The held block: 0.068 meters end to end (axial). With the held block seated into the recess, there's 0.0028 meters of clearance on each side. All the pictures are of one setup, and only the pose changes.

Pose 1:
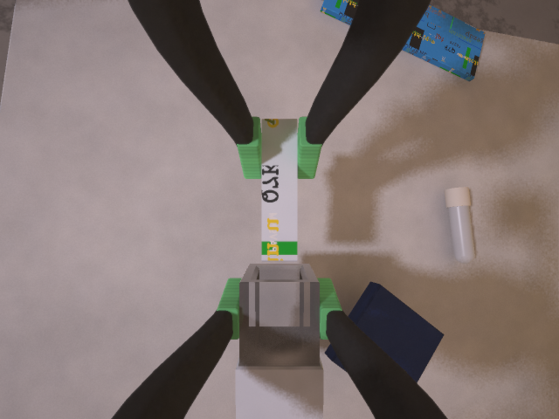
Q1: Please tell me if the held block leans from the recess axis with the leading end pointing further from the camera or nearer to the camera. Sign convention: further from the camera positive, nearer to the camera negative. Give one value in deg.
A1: 0.0

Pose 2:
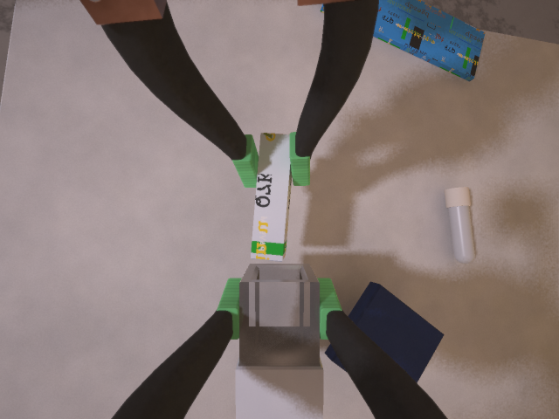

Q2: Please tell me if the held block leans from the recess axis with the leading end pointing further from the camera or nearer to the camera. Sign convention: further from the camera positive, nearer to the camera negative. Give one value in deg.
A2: -0.8

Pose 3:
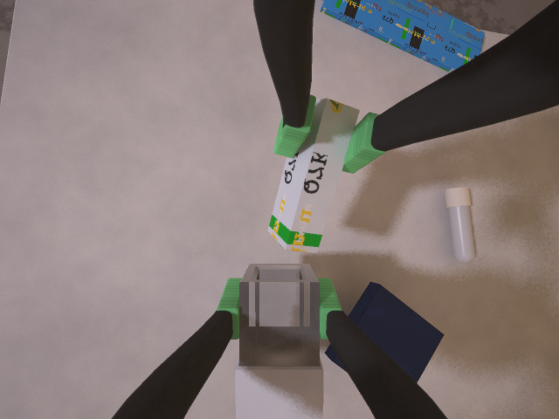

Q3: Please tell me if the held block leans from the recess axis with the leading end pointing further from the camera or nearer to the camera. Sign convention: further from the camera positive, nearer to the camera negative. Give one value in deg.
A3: 11.7

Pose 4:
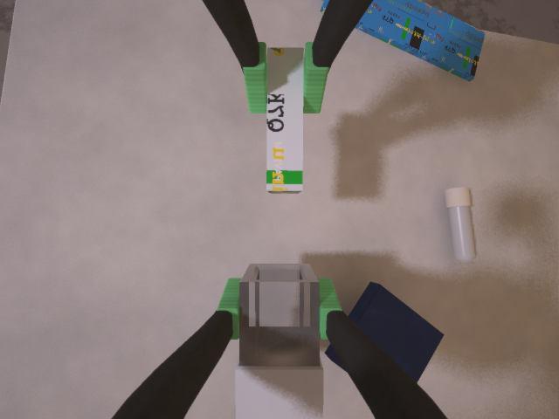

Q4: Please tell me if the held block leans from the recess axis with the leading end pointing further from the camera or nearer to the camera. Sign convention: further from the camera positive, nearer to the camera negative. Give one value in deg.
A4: -0.1
